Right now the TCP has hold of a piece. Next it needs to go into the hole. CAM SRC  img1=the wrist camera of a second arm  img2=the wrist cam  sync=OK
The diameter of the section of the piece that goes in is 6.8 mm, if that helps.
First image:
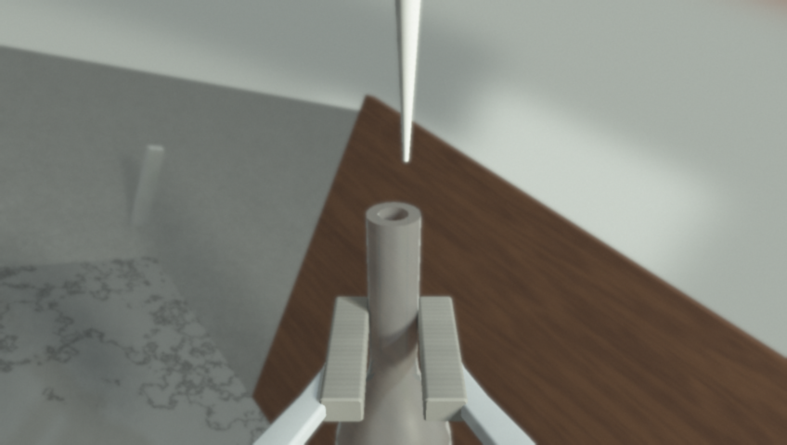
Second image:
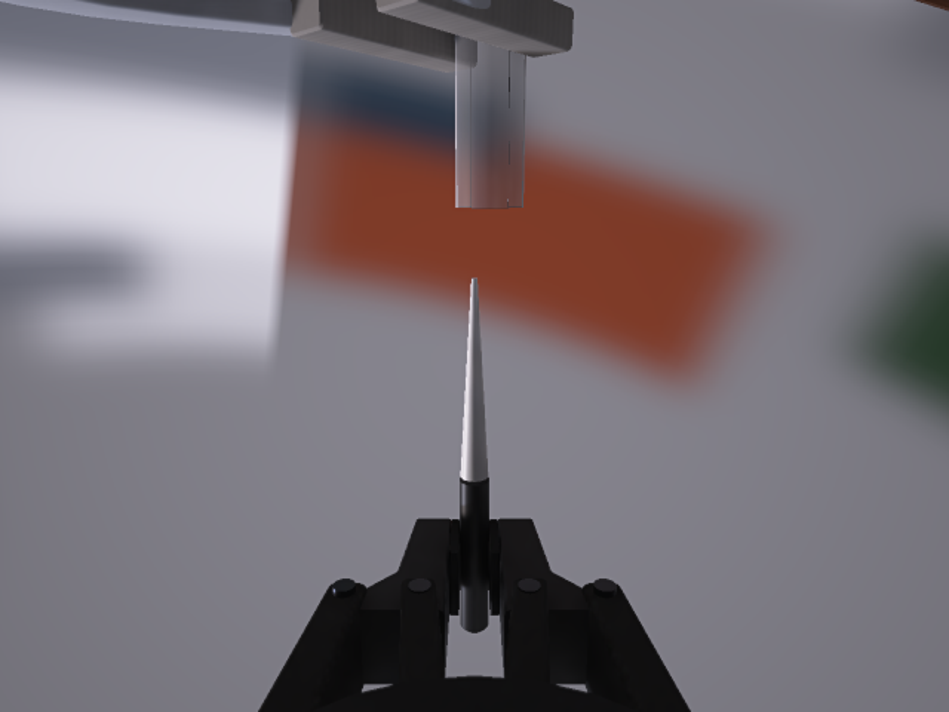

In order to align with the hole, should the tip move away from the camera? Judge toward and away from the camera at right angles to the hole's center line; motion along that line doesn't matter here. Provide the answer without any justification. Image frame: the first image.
yes

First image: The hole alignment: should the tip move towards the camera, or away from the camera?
away
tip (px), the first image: [405, 160]
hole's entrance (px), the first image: [393, 213]
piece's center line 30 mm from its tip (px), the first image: [407, 34]
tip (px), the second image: [474, 278]
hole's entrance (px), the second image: [489, 207]
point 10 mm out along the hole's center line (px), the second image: [489, 253]
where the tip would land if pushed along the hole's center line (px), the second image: [474, 207]
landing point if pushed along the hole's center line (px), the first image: [405, 216]

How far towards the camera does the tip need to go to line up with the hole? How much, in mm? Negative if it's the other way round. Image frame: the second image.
1

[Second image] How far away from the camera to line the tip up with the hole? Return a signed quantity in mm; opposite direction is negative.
-1

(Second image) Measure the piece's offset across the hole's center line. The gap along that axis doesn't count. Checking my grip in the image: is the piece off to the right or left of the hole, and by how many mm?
Left, 3 mm

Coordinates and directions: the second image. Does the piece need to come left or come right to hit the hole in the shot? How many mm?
Right, 3 mm

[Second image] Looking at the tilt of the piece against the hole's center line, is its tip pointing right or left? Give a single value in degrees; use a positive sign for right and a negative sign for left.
0
